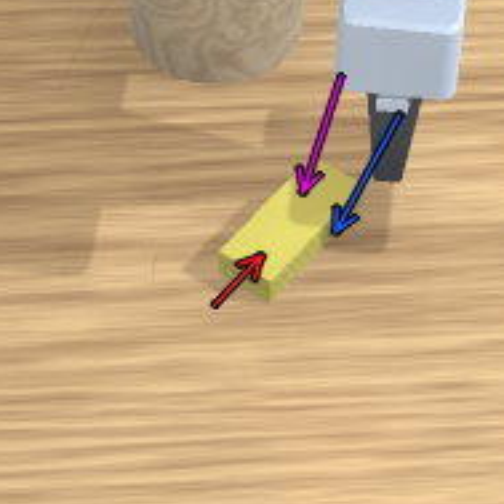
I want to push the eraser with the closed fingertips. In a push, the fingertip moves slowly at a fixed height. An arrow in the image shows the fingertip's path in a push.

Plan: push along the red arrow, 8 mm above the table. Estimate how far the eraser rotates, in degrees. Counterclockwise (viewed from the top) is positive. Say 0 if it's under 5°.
0
